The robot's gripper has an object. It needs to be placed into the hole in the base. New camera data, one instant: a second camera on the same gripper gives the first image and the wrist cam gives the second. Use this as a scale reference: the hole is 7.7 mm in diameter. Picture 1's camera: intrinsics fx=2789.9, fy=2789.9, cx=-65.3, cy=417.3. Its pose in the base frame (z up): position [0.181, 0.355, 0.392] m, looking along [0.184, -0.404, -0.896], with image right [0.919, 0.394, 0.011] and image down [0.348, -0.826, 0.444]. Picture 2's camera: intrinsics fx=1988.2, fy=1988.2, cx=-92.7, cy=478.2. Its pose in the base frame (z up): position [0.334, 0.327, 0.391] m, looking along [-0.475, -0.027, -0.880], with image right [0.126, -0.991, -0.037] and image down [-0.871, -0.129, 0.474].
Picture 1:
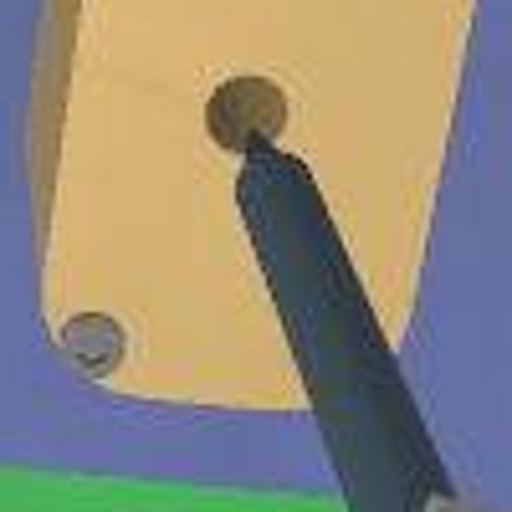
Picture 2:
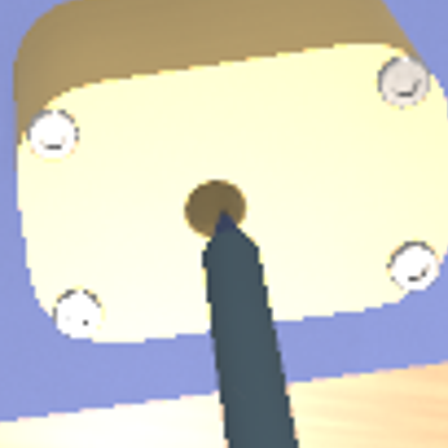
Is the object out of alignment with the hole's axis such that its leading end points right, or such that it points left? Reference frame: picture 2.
Right
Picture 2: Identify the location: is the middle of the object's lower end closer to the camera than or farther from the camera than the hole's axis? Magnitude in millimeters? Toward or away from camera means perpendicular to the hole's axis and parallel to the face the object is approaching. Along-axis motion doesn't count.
0 mm
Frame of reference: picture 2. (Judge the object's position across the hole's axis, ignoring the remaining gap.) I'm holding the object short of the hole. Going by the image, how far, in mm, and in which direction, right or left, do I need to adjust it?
1 mm, left
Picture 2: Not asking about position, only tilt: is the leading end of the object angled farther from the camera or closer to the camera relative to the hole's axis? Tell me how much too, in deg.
Farther, 0.9°
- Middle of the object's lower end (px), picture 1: [251, 132]
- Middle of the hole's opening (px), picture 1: [247, 116]
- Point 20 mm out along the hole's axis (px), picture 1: [272, 195]
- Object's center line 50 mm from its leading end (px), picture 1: [333, 334]
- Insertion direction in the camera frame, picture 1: [-0.01, -0.44, 0.90]
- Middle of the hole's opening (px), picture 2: [215, 209]
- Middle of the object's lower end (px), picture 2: [223, 211]
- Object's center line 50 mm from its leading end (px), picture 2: [250, 376]
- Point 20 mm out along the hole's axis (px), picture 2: [231, 268]
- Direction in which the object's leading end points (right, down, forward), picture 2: [0.08, -0.47, 0.88]
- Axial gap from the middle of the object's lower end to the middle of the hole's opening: 2 mm
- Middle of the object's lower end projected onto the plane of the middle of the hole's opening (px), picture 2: [222, 206]
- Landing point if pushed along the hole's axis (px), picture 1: [249, 125]
